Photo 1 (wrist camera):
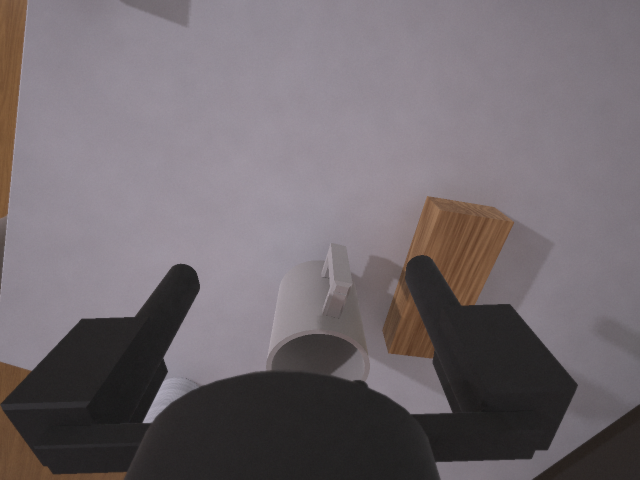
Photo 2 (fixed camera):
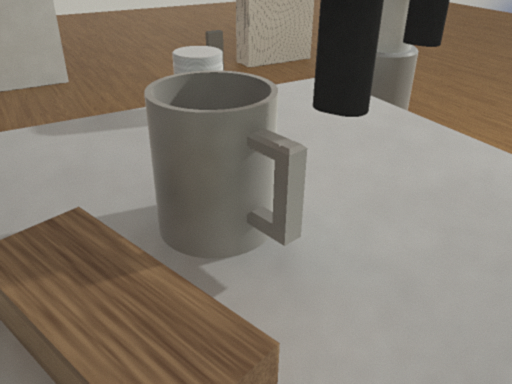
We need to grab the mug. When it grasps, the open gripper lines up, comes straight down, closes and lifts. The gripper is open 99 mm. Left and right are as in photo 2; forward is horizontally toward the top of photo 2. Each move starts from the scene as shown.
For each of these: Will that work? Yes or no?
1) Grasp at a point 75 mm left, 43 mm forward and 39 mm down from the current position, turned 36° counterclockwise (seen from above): Yes
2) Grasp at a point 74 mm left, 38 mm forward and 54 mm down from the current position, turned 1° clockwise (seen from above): Yes
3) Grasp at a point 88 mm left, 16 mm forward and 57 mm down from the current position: No
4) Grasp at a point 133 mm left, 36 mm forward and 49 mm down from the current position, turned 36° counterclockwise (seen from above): No
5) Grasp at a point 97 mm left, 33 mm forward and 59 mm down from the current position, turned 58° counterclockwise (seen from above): Yes
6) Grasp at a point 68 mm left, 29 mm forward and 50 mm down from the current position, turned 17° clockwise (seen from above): Yes
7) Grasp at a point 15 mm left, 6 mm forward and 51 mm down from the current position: No
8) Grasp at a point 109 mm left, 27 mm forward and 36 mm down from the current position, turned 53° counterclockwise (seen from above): No
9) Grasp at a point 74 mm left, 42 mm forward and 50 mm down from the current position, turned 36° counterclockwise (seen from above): Yes
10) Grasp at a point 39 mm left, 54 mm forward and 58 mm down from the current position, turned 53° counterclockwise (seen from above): No
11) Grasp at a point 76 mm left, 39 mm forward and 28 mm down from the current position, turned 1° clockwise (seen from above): Yes
